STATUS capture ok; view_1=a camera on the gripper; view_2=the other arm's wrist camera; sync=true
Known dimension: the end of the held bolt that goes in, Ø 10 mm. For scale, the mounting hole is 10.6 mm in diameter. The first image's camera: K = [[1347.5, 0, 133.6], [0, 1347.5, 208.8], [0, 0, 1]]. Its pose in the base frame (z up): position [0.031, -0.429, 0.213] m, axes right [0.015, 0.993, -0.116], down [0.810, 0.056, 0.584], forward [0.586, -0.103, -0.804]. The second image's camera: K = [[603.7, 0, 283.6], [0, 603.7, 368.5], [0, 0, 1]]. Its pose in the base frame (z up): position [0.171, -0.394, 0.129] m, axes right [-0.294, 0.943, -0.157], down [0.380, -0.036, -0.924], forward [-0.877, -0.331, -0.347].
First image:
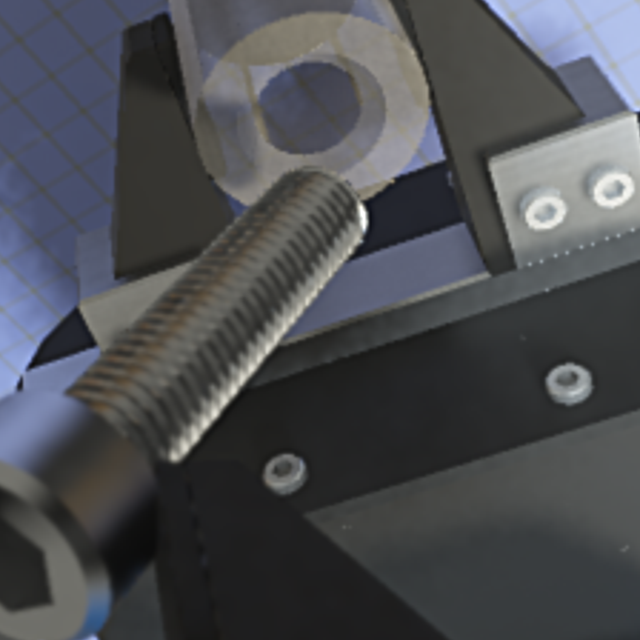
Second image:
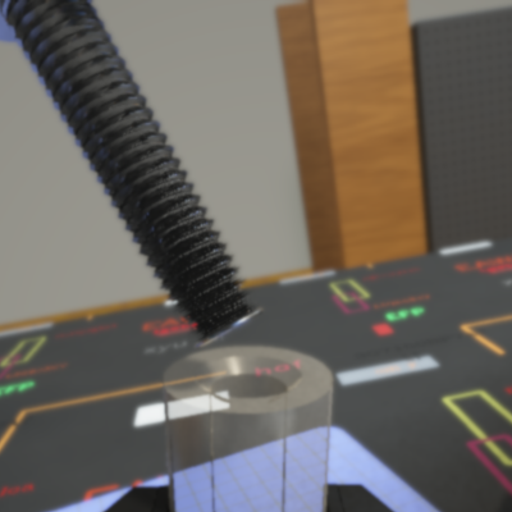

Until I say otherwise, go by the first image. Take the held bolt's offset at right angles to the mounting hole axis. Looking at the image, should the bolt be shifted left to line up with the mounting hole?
No
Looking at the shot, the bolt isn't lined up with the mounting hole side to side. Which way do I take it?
Right
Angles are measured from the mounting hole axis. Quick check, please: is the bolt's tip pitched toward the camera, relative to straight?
No
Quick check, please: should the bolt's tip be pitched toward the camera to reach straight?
Yes
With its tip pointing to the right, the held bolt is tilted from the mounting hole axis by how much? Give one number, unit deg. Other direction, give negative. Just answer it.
30
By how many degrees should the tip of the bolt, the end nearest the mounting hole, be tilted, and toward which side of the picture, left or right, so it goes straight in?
30° to the left
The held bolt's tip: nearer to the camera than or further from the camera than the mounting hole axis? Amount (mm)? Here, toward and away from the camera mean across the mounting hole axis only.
further, 4.9 mm
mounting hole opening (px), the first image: [312, 119]
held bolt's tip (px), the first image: [319, 210]
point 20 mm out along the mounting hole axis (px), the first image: [352, 240]
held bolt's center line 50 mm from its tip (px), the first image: [19, 539]
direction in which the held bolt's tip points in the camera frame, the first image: [0.50, -0.43, 0.75]
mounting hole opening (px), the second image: [248, 375]
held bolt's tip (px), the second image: [230, 330]
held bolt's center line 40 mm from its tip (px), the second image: [57, 28]
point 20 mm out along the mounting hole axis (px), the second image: [248, 224]
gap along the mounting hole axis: 8.0 mm
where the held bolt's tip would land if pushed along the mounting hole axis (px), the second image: [231, 390]
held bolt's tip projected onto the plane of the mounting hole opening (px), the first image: [304, 165]
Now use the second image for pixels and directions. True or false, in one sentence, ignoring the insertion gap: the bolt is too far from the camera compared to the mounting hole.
False, it is not too far from the camera.
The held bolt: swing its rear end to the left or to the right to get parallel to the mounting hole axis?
right
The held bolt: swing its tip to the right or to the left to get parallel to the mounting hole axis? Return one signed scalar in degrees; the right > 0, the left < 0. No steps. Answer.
-29
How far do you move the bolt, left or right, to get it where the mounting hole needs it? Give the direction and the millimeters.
2.3 mm right
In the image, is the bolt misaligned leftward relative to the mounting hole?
Yes
